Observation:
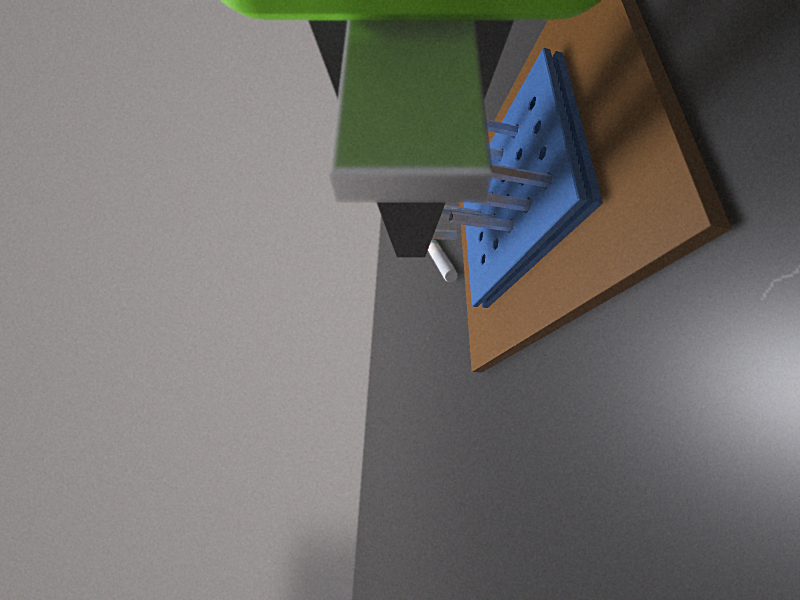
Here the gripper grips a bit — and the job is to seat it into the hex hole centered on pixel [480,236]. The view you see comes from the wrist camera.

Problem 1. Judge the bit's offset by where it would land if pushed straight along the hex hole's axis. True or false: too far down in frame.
True
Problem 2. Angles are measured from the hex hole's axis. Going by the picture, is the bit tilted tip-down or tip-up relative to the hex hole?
tip-up
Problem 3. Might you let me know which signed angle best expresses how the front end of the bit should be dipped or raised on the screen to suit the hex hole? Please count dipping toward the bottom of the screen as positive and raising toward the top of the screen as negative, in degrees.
+5.4°
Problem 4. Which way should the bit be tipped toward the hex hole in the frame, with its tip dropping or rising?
dropping
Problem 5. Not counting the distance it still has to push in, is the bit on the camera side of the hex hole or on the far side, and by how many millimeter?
On the camera side, 5 mm.
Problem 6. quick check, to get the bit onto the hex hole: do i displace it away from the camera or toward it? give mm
away from the camera, 5 mm
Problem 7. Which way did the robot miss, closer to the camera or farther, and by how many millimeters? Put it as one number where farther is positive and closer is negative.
-5 mm
